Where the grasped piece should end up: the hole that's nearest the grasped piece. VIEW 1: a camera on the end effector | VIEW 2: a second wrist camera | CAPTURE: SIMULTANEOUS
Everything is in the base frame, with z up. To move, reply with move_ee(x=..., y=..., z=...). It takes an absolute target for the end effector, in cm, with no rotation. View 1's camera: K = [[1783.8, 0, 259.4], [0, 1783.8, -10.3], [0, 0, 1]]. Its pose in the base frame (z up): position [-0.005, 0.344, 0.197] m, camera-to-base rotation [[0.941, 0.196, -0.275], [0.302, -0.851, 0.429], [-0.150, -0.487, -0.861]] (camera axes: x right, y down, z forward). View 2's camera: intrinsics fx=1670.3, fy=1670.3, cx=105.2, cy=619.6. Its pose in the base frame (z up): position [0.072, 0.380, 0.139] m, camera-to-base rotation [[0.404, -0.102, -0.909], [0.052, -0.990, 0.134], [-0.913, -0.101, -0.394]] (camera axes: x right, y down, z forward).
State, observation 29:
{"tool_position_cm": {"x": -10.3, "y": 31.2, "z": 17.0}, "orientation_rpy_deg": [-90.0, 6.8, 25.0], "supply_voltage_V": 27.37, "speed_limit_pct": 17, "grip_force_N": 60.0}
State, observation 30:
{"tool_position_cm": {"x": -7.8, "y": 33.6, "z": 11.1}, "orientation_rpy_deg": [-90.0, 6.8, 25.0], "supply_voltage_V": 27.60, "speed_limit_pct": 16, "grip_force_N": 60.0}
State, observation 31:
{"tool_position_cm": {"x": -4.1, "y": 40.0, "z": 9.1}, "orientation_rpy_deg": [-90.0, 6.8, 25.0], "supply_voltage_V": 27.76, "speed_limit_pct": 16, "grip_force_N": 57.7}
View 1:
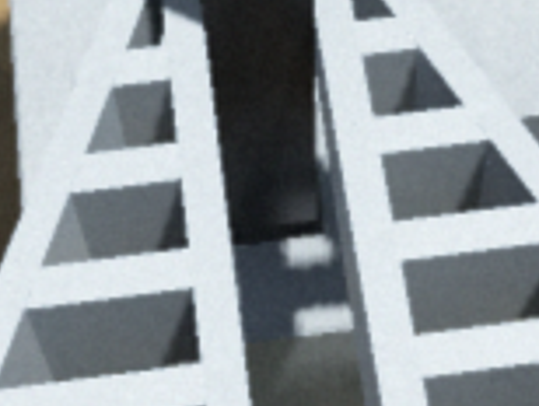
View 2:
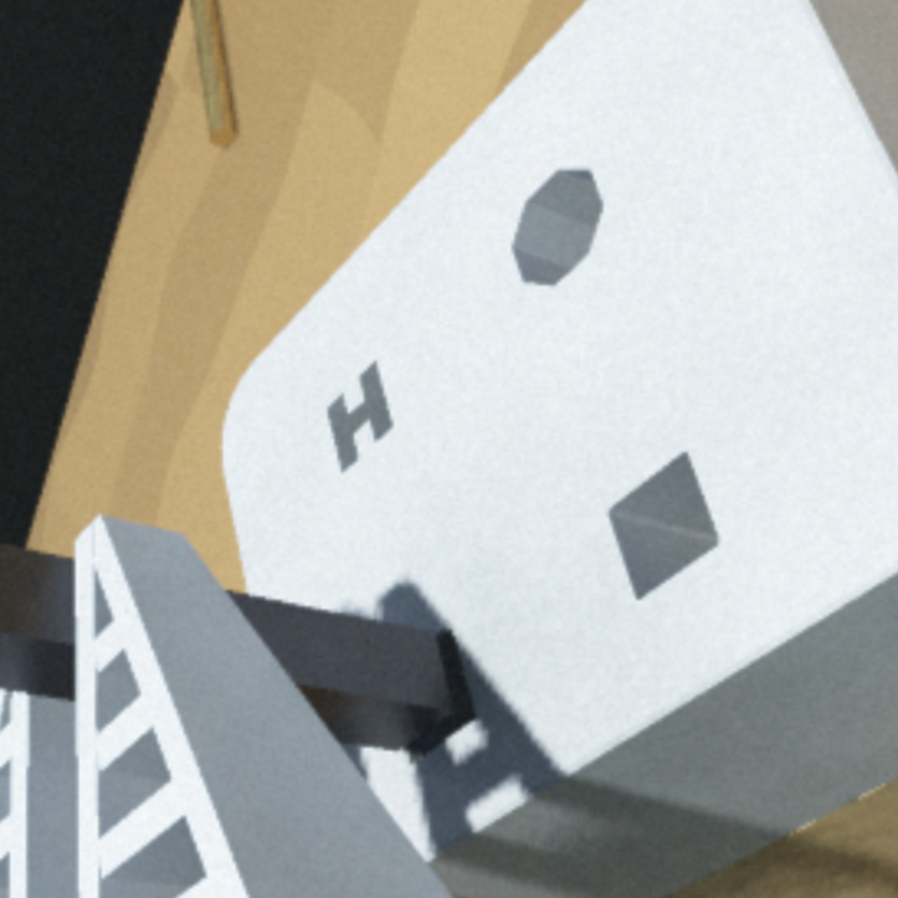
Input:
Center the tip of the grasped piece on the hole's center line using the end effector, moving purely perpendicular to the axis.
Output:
move_ee(x=-4.1, y=40.0, z=9.1)

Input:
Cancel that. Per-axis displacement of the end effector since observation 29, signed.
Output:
{"x": 6.2, "y": 8.8, "z": -7.9}
